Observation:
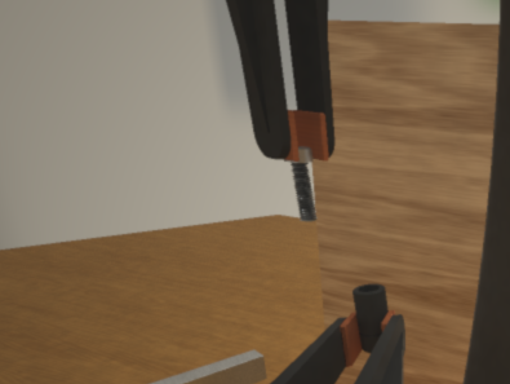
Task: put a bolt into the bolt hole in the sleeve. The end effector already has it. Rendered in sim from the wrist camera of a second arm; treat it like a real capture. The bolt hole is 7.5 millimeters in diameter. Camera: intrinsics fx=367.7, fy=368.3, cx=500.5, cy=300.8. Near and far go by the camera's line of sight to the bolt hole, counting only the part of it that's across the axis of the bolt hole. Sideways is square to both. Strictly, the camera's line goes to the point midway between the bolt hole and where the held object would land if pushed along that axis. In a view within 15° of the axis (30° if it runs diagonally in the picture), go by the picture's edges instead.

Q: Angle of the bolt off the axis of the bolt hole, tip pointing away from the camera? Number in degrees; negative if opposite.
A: 3

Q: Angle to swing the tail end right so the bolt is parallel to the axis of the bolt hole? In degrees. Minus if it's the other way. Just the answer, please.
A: -2

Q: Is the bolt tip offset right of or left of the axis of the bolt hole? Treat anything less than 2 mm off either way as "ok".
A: Left

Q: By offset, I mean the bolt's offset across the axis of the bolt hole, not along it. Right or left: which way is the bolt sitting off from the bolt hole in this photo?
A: left

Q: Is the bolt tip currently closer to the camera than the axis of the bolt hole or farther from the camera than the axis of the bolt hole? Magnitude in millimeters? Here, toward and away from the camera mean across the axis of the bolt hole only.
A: 25 mm farther

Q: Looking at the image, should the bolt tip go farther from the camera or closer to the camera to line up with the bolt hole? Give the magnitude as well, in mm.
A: 25 mm closer
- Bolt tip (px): (308, 220)
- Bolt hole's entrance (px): (368, 288)
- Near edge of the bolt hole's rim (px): (370, 291)
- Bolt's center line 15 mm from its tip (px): (301, 178)
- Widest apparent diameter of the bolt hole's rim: 22 px
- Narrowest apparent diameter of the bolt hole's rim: 7 px
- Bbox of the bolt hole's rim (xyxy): [357, 285, 379, 292]
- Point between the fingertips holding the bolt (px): (298, 158)
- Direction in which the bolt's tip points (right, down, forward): [-0.04, 0.92, 0.40]
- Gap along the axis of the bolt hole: 21 mm
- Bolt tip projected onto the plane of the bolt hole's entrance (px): (319, 275)
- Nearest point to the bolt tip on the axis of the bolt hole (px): (359, 227)
